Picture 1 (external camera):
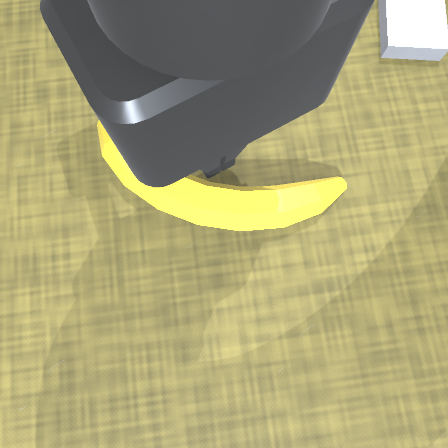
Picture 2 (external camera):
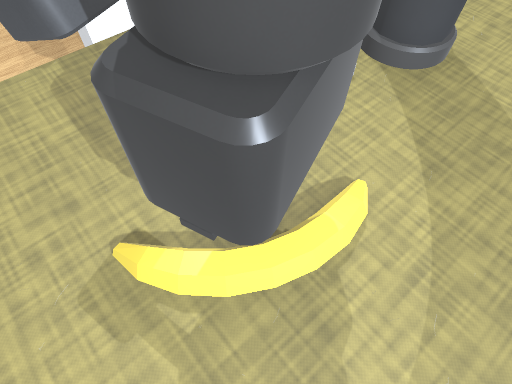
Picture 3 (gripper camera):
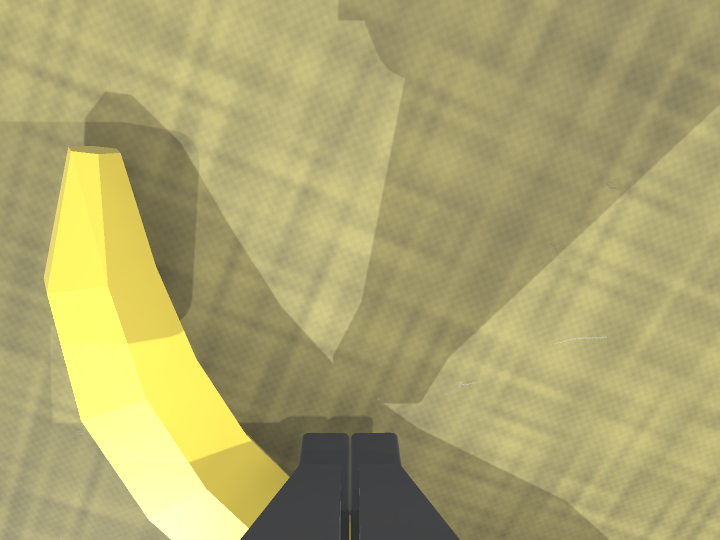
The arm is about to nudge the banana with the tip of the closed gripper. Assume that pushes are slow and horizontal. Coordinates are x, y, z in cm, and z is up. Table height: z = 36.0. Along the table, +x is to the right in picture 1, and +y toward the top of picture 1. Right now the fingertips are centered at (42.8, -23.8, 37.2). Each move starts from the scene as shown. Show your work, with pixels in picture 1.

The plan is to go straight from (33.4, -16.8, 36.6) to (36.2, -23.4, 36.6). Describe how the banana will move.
Center of mass: (208, 189)
Path: (83, 73) to (116, 161)
Looking along the push, its line passes 4.8 cm right of the center of mass.
Pushing on the right turns it counterclockwise.
Answer: It slides, and turns counterclockwise by about 10° (seen from above).

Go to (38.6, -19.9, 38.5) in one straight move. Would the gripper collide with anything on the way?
Path of the gripper's tip: (216, 163) to (150, 96)
Height above the table: 1.2 cm to 2.5 cm
Nothing is in the way.
Answer: No.

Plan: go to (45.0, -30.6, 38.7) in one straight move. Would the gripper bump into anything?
Path of the gripper's tip: (216, 163) to (255, 266)
Height above the table: 1.2 cm to 2.7 cm
After 0.3 cm, a finger hits the banana at (208, 181).
Answer: Yes.
